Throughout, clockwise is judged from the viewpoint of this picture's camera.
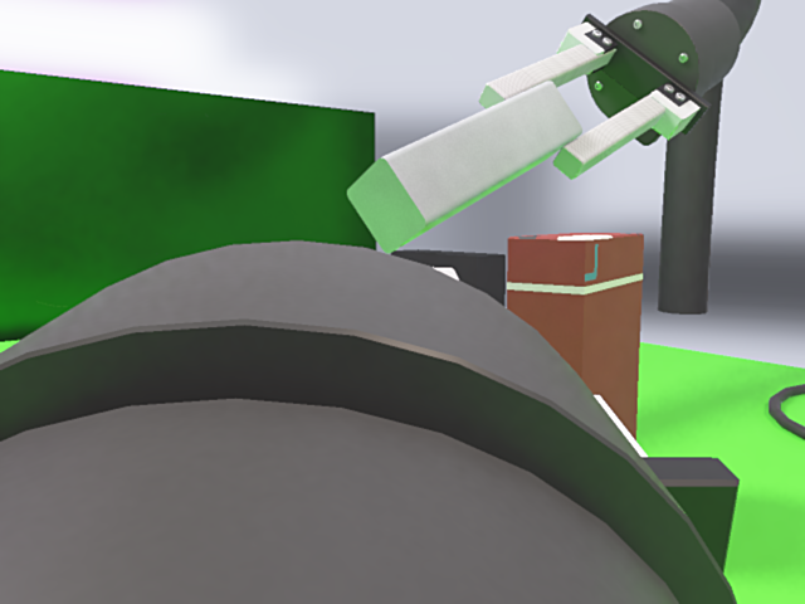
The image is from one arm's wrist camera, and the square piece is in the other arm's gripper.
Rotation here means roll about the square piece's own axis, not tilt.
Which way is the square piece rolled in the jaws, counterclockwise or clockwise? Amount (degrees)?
20 degrees clockwise

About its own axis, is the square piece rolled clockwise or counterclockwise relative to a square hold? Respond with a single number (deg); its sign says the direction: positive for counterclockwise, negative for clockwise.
-20
